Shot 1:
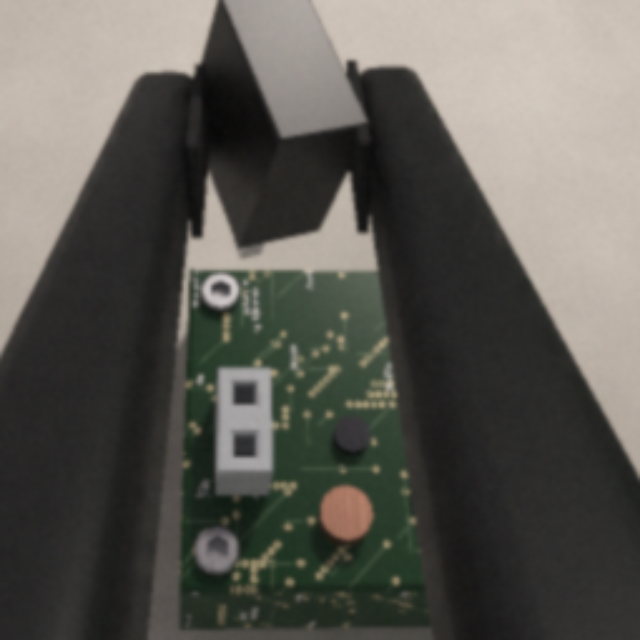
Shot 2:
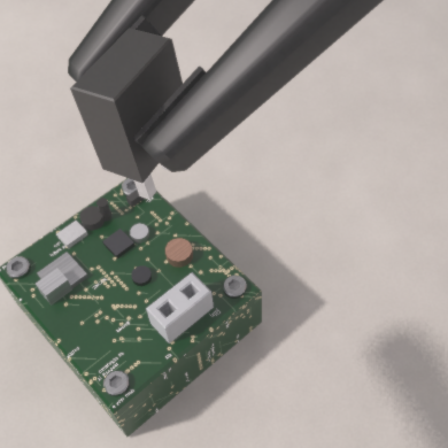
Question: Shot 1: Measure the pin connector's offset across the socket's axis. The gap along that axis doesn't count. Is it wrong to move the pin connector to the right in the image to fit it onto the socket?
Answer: No

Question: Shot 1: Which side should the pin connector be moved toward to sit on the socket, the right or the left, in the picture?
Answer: right

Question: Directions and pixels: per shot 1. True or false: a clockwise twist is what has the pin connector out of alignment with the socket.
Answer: False

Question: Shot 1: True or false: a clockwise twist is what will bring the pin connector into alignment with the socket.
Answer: True

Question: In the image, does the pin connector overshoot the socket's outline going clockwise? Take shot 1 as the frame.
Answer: No.

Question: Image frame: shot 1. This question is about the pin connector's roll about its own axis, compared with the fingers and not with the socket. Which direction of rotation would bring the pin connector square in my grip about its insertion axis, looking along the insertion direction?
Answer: Clockwise

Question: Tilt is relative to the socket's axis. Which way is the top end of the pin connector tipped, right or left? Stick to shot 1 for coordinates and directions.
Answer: It's tipped right.
